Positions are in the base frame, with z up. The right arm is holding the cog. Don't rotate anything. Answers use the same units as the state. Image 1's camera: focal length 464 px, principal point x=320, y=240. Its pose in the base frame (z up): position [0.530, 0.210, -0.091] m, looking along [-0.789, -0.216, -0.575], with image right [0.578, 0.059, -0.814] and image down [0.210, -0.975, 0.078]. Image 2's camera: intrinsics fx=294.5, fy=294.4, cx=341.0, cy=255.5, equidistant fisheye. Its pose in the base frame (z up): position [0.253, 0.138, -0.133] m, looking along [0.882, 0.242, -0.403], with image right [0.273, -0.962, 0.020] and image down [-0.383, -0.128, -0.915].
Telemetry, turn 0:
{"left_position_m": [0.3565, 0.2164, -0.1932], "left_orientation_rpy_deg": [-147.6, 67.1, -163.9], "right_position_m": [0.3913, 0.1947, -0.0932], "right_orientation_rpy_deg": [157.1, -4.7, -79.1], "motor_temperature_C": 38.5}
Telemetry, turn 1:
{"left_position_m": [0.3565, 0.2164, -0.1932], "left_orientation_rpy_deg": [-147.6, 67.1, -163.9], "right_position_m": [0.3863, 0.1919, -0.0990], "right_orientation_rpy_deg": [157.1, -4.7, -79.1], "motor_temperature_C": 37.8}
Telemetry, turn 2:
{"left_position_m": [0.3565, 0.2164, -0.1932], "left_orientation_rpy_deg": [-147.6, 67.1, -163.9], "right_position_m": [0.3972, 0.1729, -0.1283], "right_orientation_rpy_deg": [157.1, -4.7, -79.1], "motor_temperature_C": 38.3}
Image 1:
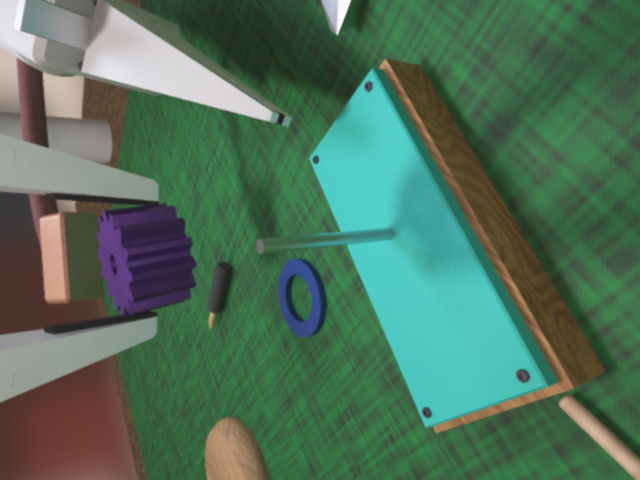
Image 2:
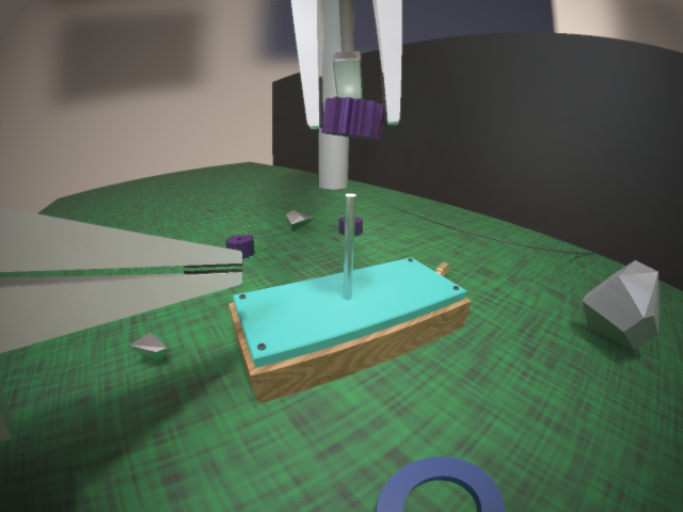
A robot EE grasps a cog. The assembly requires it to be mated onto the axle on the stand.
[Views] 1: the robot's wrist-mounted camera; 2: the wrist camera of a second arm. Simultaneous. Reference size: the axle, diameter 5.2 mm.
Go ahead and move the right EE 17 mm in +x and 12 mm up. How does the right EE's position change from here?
[0.0170, 0.0000, 0.0120]
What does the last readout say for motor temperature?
38.3 C
